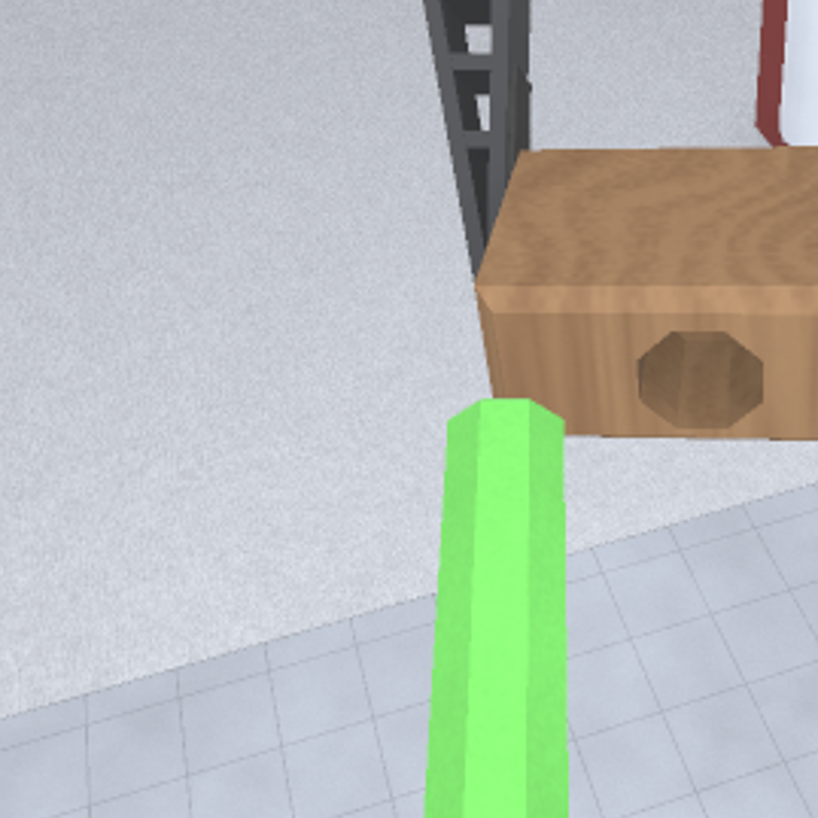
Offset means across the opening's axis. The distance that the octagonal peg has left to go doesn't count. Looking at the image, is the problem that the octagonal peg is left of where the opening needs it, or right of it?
It's left of it.
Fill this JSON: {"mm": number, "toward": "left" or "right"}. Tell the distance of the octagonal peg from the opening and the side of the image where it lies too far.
{"mm": 20.6, "toward": "left"}
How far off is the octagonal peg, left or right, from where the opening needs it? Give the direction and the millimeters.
20.6 mm left
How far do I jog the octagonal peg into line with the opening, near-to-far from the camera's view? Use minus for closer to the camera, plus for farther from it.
-2.7 mm
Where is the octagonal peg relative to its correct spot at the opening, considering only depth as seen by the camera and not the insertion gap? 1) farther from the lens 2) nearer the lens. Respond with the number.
1
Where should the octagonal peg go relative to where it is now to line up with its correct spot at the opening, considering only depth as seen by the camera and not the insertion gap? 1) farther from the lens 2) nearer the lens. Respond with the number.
2
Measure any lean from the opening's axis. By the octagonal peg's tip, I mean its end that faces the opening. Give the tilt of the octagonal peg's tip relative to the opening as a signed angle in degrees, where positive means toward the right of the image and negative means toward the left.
-10°
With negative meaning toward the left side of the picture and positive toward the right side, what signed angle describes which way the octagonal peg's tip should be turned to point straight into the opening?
+10°
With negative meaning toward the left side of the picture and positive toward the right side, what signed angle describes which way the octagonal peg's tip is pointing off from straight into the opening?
-10°
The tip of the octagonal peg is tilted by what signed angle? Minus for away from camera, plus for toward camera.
+12°
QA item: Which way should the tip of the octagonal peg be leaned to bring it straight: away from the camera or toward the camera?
The tip should be leaned 12° away from the camera.
